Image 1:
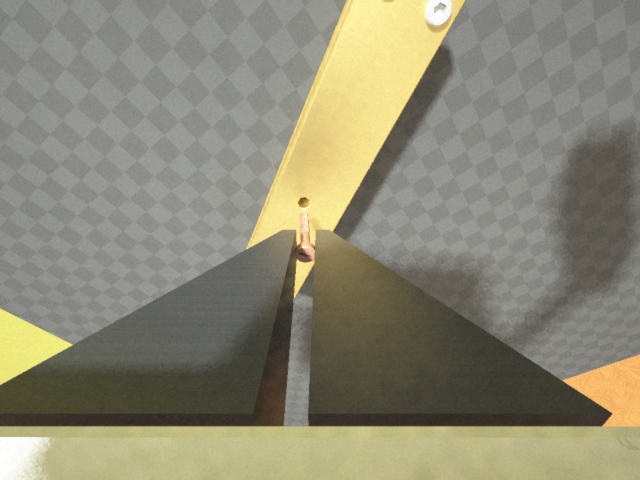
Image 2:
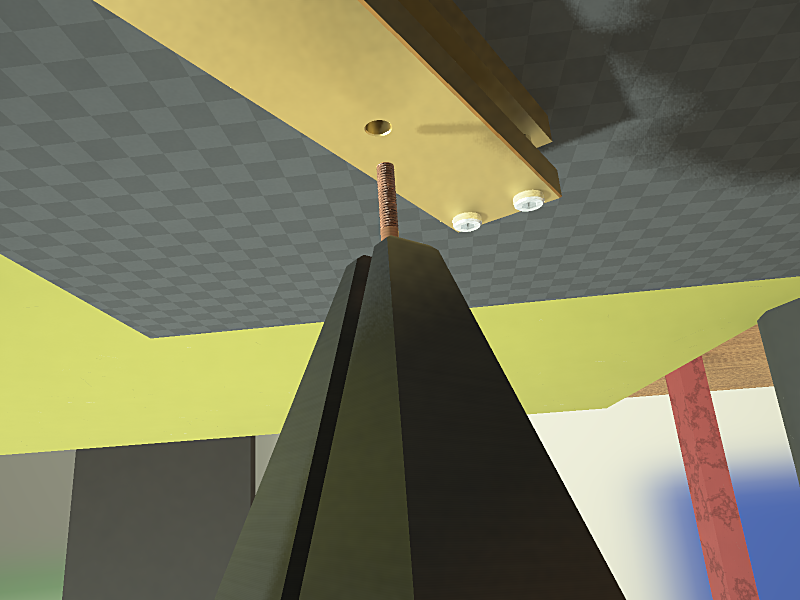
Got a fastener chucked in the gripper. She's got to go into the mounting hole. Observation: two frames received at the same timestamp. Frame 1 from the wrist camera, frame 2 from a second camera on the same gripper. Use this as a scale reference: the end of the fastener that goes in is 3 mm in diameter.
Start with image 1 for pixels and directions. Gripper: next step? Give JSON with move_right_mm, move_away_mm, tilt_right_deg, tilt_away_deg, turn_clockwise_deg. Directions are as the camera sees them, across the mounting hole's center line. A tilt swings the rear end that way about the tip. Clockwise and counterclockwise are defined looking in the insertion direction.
{"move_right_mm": 0.0, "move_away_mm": -0.8, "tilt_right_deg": -2, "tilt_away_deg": 1, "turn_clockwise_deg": 0}
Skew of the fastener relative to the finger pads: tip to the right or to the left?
Left
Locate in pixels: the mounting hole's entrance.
(304, 203)
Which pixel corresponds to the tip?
(304, 215)
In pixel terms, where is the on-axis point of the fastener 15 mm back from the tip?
(305, 240)
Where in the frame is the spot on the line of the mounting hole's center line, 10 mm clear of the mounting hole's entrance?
(304, 217)
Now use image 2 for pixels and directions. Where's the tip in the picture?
(385, 166)
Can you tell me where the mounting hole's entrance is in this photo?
(378, 128)
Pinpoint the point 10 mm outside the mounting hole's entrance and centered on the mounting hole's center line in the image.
(382, 180)
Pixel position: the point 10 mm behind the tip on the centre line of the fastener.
(388, 219)
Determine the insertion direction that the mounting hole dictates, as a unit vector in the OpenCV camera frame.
[-0.07, -0.94, 0.33]
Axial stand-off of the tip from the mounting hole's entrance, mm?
7 mm
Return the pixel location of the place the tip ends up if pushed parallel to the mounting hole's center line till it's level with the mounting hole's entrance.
(382, 129)
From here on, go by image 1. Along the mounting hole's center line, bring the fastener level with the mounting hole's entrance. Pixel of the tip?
(304, 205)
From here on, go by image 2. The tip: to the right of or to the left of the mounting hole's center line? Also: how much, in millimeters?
Right, 1 mm
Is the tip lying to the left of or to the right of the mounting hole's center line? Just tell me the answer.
Right
